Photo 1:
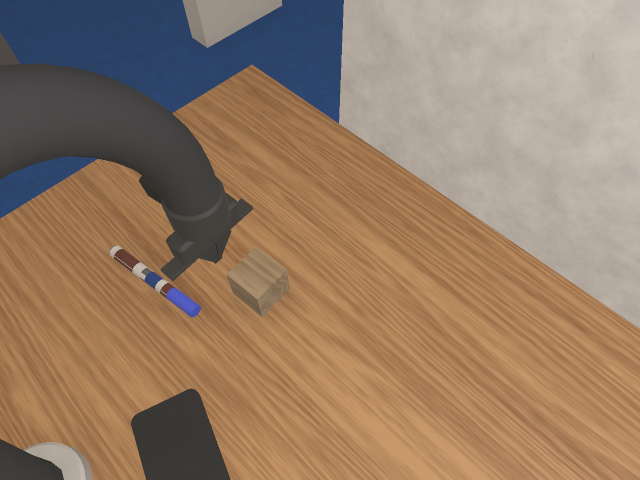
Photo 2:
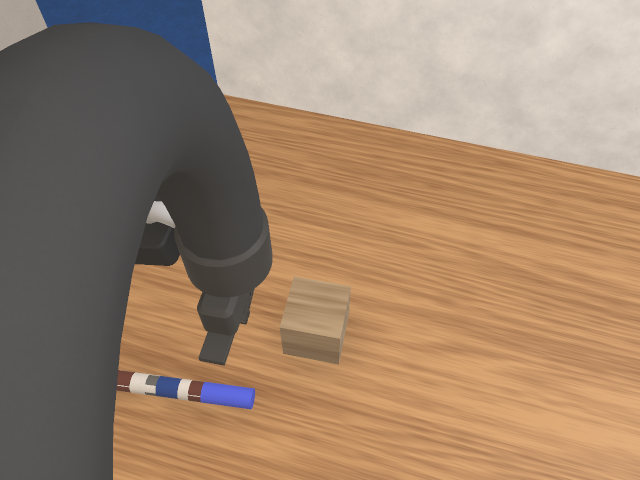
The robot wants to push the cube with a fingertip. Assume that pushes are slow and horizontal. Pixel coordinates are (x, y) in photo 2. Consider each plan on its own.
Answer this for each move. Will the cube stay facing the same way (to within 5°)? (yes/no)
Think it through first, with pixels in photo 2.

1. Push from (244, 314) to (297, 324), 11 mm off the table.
Center of mass: (316, 320)
The line of the push goes through the center of mass.
That leaves almost no lever to turn it.
Answer: yes

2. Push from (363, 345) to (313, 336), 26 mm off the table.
Center of mass: (316, 320)
Looking along the push, its line passes 16 mm left of the center of mass.
Pushing on the left turns it clockwise.
Answer: no

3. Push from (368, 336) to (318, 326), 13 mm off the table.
Center of mass: (316, 320)
Looking along the push, its line passes 1 mm right of the center of mass.
That leaves almost no lever to turn it.
Answer: yes
